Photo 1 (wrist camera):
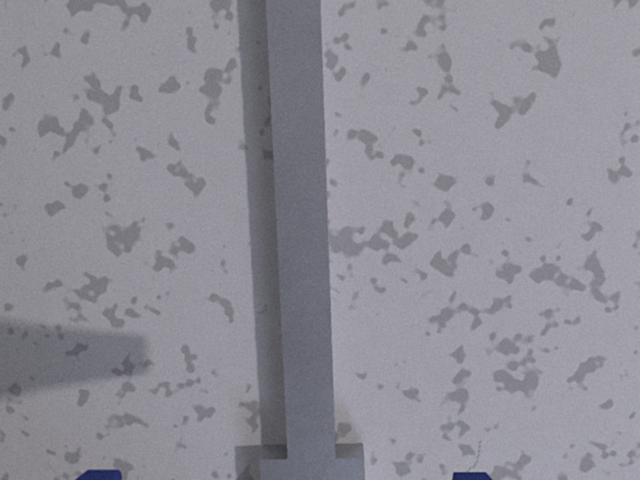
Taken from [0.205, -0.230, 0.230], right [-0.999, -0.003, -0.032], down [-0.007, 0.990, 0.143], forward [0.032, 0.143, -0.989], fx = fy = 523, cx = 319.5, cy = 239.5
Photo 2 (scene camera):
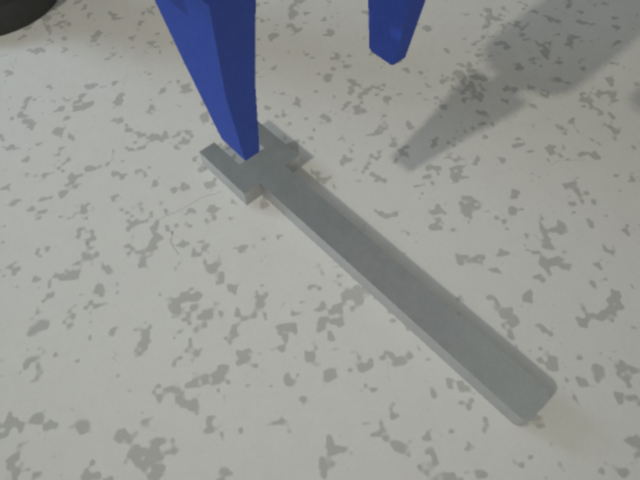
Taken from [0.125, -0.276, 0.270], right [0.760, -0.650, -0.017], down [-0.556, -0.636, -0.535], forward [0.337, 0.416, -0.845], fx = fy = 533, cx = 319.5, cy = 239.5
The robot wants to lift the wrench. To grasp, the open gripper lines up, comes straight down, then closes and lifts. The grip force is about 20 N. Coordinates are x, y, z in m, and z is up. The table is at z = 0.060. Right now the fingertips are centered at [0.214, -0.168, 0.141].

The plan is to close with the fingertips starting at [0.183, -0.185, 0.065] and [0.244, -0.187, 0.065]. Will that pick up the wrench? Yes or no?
Yes
